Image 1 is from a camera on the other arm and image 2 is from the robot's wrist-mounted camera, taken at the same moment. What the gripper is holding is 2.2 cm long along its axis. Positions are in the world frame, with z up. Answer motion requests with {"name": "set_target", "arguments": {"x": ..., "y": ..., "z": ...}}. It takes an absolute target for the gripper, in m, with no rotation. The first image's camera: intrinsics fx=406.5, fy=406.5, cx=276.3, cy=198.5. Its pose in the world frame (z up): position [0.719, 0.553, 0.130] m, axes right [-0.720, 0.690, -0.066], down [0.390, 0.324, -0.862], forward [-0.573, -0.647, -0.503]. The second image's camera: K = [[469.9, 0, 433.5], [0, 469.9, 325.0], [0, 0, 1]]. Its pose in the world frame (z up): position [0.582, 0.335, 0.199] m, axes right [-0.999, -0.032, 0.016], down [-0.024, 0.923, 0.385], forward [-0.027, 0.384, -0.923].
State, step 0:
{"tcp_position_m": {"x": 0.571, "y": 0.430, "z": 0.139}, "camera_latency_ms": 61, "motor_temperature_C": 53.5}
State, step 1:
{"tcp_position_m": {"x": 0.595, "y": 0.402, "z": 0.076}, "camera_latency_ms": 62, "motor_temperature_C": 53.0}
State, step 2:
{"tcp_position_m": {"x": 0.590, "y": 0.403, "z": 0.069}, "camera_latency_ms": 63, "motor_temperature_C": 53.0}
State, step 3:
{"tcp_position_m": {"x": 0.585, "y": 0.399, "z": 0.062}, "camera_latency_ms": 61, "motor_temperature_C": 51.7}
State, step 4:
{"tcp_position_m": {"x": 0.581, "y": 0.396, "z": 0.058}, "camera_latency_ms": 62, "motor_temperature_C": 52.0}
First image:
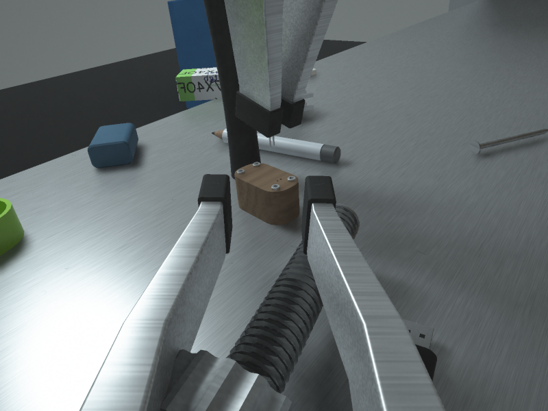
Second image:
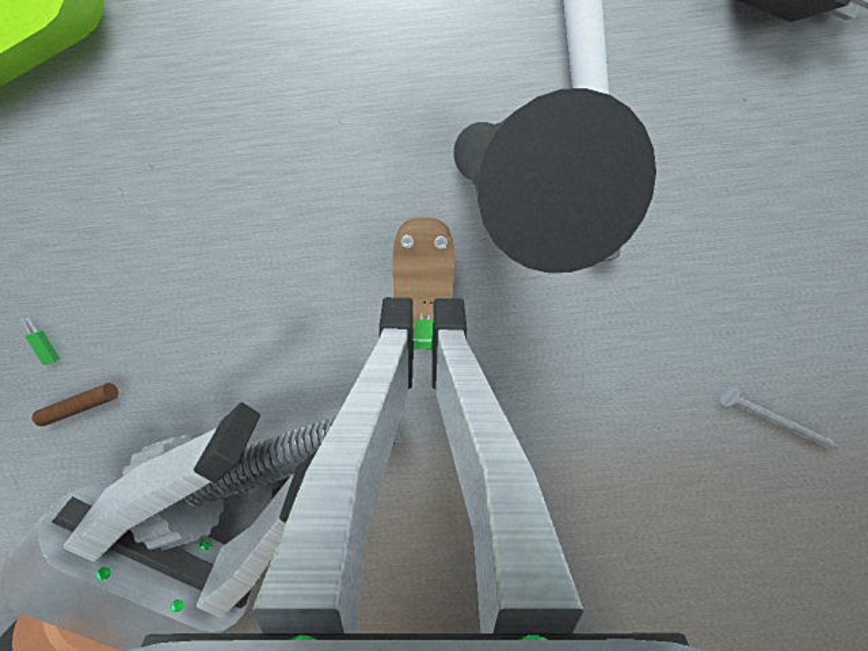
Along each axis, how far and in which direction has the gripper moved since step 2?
{"x": -0.009, "y": -0.007, "z": -0.011}

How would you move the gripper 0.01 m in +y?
{"name": "set_target", "arguments": {"x": 0.581, "y": 0.406, "z": 0.058}}
